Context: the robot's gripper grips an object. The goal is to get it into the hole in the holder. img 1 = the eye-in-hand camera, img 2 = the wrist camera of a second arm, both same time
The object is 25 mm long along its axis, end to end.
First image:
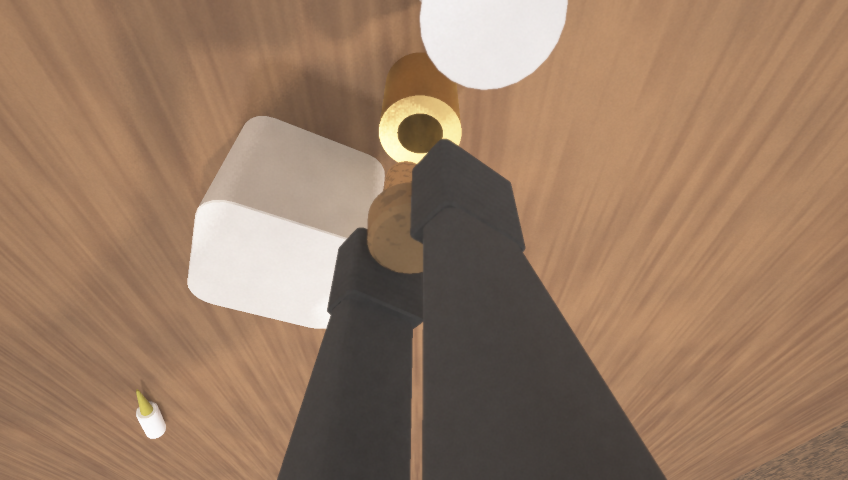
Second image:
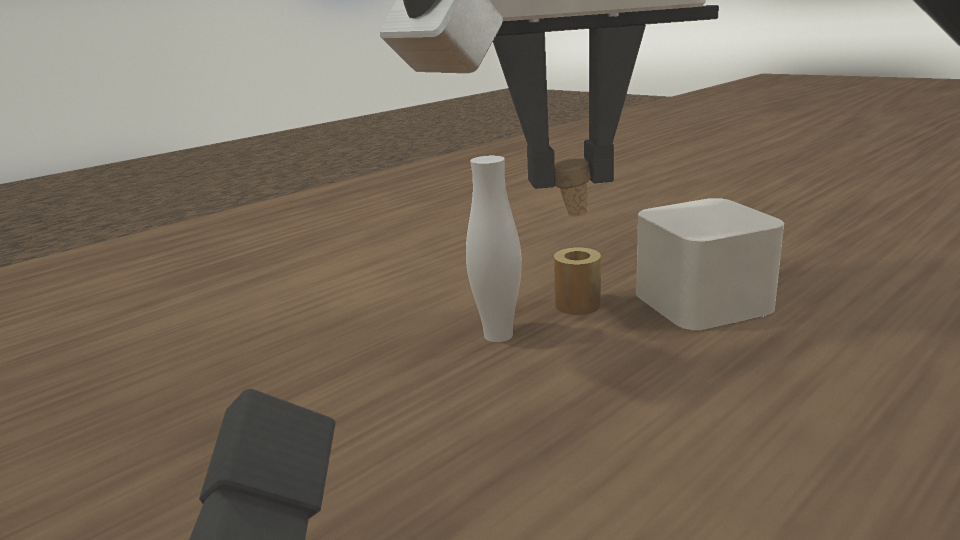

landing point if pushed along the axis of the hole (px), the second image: (578, 258)
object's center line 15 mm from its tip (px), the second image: (572, 183)
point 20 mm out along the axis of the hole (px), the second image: (576, 218)
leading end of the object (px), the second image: (578, 212)
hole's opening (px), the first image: (420, 134)
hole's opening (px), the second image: (577, 255)
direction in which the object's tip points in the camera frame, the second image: [0.23, 0.89, 0.39]
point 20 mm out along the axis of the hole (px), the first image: (419, 177)
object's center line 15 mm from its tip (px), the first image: (409, 214)
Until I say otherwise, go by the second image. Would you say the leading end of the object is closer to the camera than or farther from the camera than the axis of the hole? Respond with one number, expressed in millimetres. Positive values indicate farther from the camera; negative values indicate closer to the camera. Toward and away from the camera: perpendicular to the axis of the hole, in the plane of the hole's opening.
-4.2
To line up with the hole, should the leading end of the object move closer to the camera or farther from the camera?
farther
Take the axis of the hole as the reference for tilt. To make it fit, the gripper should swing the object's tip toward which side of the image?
Left
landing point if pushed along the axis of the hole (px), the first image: (408, 125)
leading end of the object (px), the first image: (405, 178)
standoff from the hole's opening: 24.1 mm
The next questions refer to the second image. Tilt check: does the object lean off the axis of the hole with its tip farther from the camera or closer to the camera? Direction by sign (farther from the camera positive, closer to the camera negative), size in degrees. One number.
2.6
